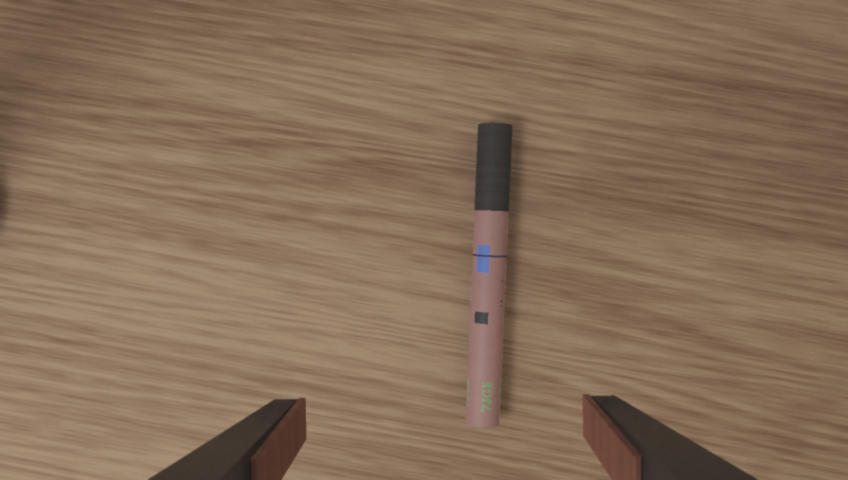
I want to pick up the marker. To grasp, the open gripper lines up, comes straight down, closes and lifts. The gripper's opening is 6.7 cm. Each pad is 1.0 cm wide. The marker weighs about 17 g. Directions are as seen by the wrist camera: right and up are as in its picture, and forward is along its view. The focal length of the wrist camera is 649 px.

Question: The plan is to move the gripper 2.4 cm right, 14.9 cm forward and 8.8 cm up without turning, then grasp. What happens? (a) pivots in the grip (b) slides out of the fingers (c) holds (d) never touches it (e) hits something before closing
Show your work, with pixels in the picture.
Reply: Open fingertips: [414, 145] and [556, 142]
Their height above the table: 0.5 cm
Way in: clear.
The fingers overlap it by 1.1 cm from their tips.
Width at the pads: 1.5 cm
Once gripped, the pads press on it head-on.
Weight: about 17 g
Center of mass: [488, 274], 6.1 cm horizontally from the middle of where it's gripped
The pads can hold that.
Answer: c

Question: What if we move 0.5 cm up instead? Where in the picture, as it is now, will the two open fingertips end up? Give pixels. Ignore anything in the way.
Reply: [306, 397] and [582, 394]
